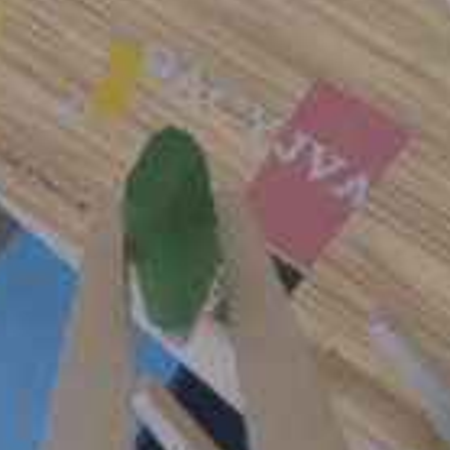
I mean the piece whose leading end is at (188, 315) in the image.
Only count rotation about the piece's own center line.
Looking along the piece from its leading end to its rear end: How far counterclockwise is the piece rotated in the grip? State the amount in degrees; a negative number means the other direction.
+32
